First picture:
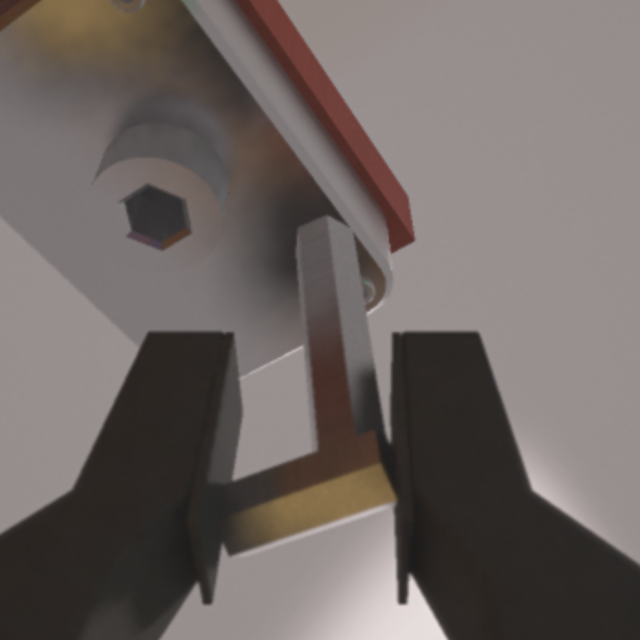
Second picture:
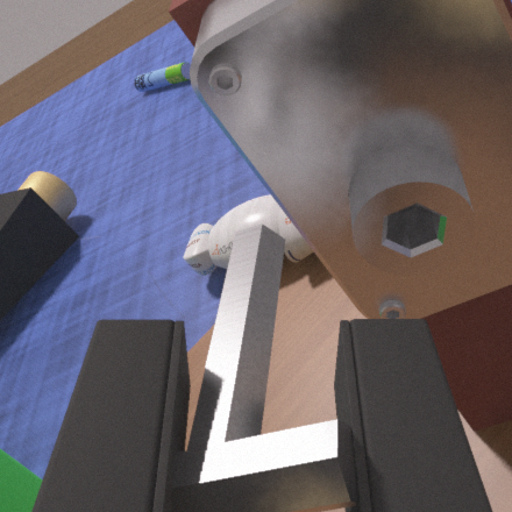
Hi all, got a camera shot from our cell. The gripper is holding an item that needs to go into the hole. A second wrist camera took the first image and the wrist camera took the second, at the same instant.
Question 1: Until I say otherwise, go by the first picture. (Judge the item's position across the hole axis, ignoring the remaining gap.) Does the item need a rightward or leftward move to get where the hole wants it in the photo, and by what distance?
Leftward, 21 mm

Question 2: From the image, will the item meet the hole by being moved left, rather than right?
Yes

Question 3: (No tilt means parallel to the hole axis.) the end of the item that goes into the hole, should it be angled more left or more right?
right

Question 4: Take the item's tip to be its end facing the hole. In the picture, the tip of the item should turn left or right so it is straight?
right

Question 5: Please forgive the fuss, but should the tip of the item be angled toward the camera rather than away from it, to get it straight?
No

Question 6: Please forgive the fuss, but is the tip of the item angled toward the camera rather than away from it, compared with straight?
Yes

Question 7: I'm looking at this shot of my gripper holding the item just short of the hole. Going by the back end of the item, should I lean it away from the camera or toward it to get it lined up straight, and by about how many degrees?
Toward the camera, 3°

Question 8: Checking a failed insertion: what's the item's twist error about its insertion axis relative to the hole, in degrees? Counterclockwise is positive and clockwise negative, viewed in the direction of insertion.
-8°

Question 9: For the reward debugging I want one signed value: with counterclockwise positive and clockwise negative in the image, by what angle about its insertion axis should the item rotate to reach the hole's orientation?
8°
